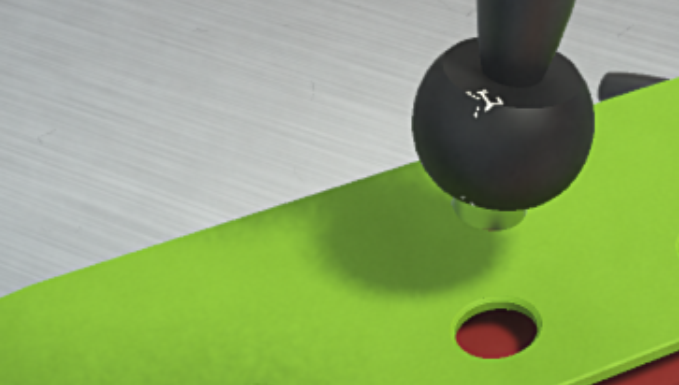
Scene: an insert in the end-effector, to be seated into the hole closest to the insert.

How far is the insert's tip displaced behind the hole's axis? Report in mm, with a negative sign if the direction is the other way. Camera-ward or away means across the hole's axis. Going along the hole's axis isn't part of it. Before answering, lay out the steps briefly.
Tip at [488, 209], hole at [495, 326]
Gap along the axis ≈ 13.0 mm
Pushed straight in, it lands at [496, 281]
Its miss has a component of 44.5 px away from the viewer
Scale that way ≈ 4.89 px/mm
Offset = 44.5 / 4.89 = 9.1 mm
Final answer: 9.1
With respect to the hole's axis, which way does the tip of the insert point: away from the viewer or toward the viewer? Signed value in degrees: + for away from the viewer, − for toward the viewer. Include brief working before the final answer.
If it were straight, the insert would be seen about 51° from end-on
It's seen about 55° from end-on
Its tail end leans 55 - 51 = 4° away from the viewer, so its tip points toward the viewer
Final answer: -4
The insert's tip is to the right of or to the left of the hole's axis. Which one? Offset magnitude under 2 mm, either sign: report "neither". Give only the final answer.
neither
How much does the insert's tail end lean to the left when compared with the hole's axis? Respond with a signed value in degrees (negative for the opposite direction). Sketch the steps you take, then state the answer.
Tip at [488, 209]
30 mm back along its center line: [522, 15]
If it were straight, that would be at [468, 22]
The difference has a component of 54.8 px to the right
At about 8.09 px/mm, that's 54.8 / 8.09 = 6.8 mm
Its tail end leans asin(6.8 / 30) = 13° that way, so its tip points to the left
Final answer: -13
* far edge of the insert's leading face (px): [486, 189]
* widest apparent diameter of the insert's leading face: 71 px
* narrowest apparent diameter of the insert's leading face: 40 px
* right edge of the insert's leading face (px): [523, 212]
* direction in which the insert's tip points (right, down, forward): [-0.21, 0.82, 0.53]
